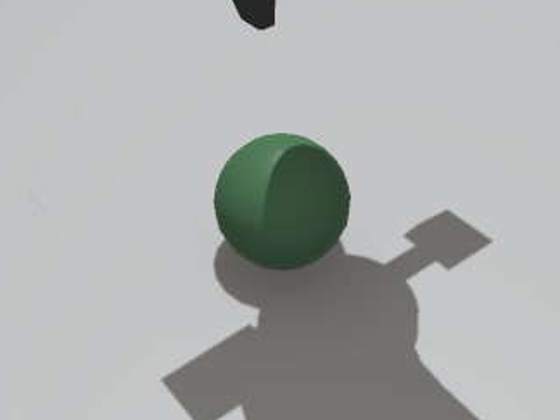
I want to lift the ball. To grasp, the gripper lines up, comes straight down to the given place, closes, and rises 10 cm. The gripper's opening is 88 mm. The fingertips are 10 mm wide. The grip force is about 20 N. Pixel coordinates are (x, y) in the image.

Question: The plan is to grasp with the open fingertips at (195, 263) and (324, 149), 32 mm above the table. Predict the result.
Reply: It's held firmly, and lifts cleanly.
